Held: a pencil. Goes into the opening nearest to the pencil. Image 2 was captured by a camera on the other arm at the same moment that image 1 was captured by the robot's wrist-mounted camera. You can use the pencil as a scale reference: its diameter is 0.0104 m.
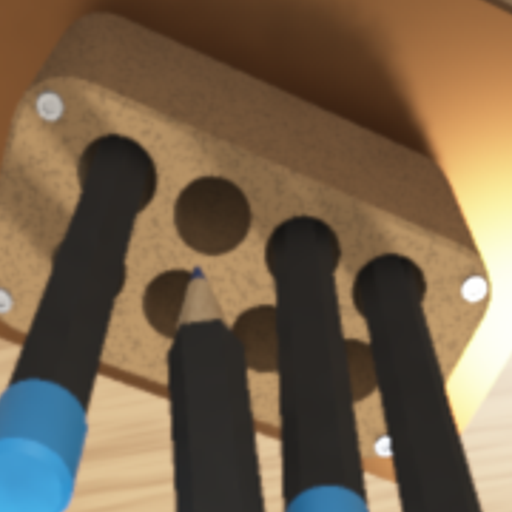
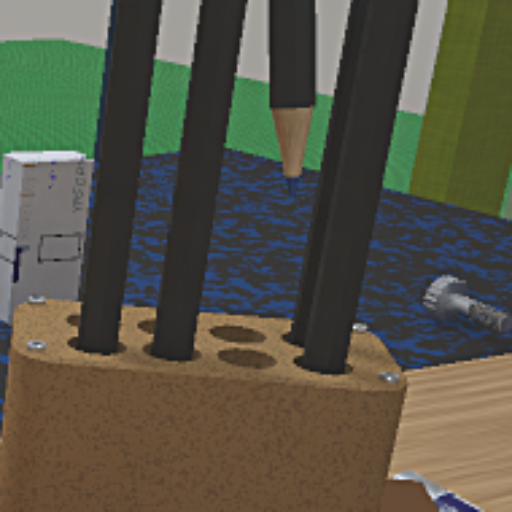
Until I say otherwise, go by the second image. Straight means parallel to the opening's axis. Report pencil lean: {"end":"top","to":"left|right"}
{"end":"top","to":"left"}
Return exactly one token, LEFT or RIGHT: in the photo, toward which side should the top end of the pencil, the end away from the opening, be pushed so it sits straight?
RIGHT
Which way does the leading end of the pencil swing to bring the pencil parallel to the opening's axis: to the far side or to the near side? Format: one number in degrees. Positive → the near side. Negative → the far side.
-6
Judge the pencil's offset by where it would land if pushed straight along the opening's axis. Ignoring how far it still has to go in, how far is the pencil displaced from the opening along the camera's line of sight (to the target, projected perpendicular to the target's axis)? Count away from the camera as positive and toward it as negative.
-4.5 mm
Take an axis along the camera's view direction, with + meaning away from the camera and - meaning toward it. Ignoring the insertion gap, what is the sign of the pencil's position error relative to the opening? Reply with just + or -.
-
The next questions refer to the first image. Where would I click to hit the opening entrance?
[212, 216]
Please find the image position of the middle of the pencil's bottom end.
[197, 268]
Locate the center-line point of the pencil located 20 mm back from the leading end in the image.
[205, 353]
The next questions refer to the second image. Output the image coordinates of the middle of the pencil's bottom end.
[292, 198]
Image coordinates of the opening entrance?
[247, 358]
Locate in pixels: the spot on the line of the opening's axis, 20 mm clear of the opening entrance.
[261, 275]
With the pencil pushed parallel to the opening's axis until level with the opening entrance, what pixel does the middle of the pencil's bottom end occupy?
[263, 366]
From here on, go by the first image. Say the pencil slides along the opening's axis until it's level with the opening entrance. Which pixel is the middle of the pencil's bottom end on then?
[206, 182]
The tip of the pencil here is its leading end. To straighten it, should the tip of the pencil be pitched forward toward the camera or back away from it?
The tip should be pitched back away from the camera.
